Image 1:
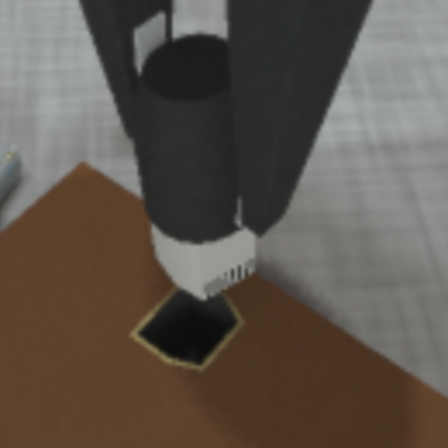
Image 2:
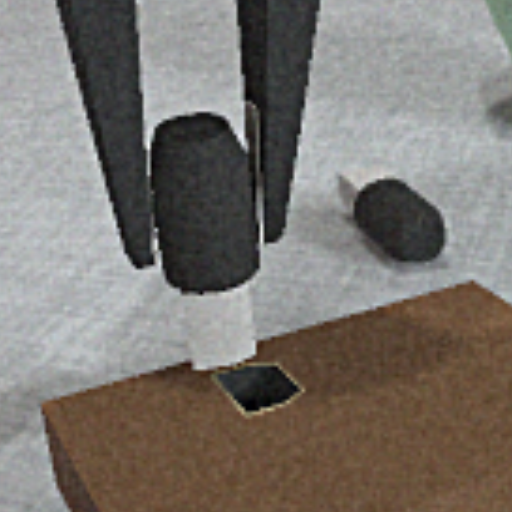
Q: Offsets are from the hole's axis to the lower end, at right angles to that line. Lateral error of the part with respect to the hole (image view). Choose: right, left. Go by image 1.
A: Right

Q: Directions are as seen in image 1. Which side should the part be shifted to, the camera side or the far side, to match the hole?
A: The camera side, 8.2 mm.

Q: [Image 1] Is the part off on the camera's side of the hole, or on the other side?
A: the other side

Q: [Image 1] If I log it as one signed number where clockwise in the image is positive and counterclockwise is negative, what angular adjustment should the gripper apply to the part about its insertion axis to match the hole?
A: -20°

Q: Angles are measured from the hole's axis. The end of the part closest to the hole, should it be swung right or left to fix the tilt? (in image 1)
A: It should be swung left.

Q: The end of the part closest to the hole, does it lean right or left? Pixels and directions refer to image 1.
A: It leans right.
